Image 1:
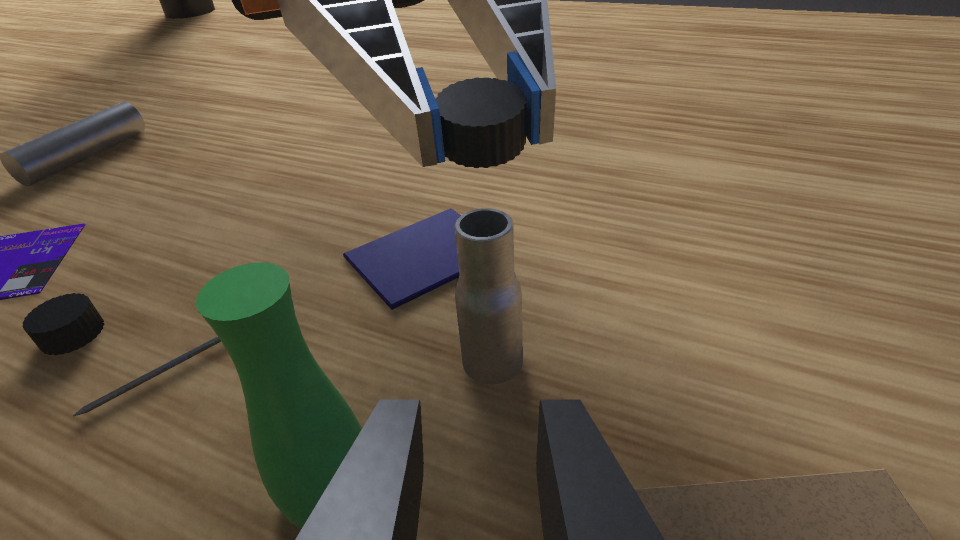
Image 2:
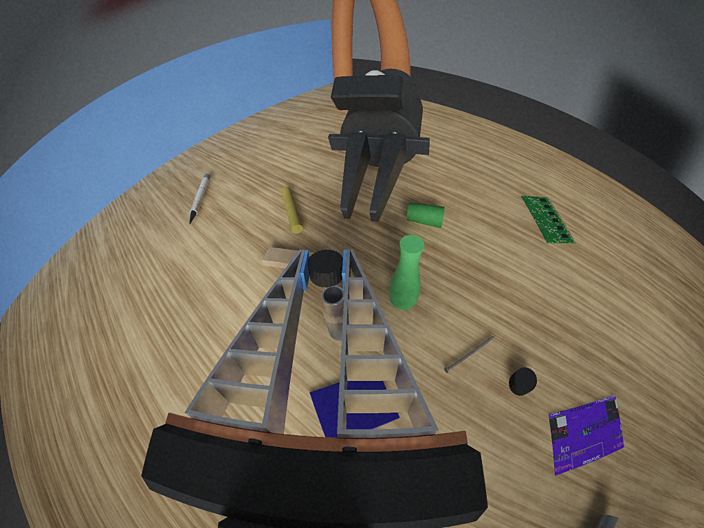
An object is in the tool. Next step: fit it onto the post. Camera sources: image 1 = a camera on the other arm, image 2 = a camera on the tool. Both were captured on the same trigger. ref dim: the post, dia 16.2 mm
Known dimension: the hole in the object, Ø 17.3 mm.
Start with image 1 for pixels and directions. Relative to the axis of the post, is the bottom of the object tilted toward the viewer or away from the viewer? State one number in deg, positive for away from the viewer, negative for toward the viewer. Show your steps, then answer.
If it were straight, the object would be seen about 65° from end-on
It's seen about 56° from end-on
Its back end leans 65 - 56 = 9° toward the viewer, so its bottom points away from the viewer
So: 9
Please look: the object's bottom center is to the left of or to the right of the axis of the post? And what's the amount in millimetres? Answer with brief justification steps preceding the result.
Bottom at [482, 141], post at [483, 223]
Gap along the axis ≈ 23.7 mm
Pushed straight on, it lands at [487, 221]
Its miss has a component of 3.6 px to the right
Scale that way ≈ 3.64 px/mm
Offset = 3.6 / 3.64 = 1.0 mm
So: Right, 1.0 mm
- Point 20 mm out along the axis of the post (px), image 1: [479, 156]
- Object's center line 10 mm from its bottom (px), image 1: [480, 105]
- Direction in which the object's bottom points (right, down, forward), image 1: [0.05, 0.67, 0.74]
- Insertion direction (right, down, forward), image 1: [0.06, 0.78, 0.62]
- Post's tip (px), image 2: [333, 294]
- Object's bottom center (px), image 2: [326, 274]
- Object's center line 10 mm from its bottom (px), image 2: [325, 262]
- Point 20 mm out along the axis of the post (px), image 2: [329, 277]
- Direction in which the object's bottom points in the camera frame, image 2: [0.01, 0.75, 0.66]
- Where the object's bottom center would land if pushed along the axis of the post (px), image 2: [331, 295]
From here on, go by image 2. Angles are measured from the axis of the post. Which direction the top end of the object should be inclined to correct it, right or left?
It should be inclined to the left.
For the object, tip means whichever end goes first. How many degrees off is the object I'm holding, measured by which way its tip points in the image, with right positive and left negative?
-4°
